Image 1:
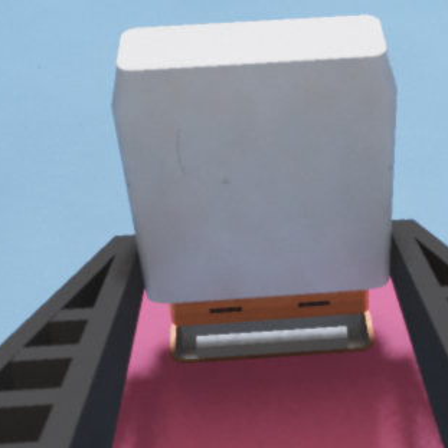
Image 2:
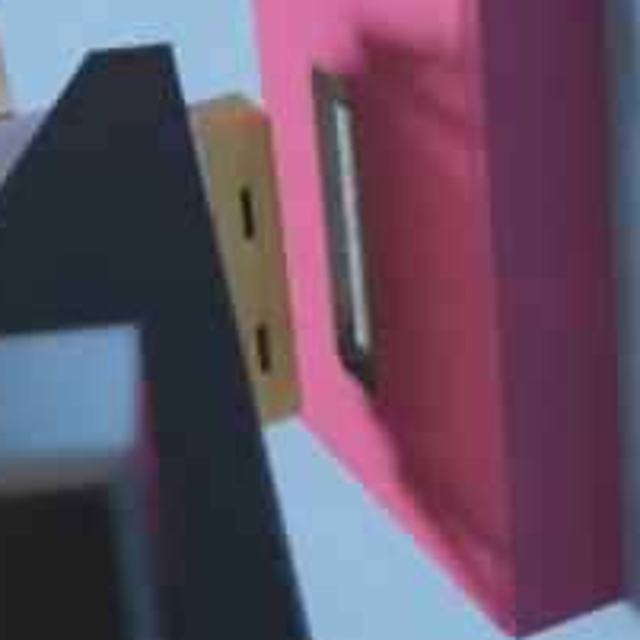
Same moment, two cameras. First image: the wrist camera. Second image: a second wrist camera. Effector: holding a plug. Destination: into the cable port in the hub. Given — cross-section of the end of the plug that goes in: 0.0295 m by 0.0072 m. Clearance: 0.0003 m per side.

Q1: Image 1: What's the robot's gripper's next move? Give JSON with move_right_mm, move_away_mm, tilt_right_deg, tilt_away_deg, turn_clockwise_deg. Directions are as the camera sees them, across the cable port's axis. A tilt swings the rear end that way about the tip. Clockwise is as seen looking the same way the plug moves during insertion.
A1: {"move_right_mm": 0.0, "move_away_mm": 0.0, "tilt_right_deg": 0, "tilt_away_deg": 0, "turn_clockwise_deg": 0}
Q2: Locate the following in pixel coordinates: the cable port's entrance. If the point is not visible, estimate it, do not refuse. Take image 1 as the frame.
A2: (271, 333)
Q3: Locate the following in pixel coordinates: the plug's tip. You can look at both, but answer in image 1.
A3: (270, 302)
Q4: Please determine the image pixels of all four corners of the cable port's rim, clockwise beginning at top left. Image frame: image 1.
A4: (176, 320), (364, 308), (370, 346), (174, 360)
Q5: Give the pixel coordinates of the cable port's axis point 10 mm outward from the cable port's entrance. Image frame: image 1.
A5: (269, 290)
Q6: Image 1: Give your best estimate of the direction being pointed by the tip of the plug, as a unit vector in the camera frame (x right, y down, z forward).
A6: [0.02, 0.80, 0.60]
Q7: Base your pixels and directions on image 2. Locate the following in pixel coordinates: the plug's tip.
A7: (270, 255)
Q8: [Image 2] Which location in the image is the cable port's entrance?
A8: (344, 233)
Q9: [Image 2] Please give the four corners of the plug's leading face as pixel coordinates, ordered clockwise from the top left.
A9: (235, 86), (271, 113), (305, 419), (270, 383)
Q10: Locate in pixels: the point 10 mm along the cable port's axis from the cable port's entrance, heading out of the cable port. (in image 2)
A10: (241, 264)
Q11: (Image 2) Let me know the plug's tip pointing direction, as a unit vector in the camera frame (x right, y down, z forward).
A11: [0.92, -0.25, 0.31]
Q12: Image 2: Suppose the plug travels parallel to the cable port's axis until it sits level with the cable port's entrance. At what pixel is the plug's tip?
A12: (344, 233)
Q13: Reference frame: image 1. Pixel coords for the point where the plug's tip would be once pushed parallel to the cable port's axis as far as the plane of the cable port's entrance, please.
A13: (271, 333)
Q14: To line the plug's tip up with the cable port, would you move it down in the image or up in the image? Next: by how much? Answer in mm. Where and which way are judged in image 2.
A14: 0 mm
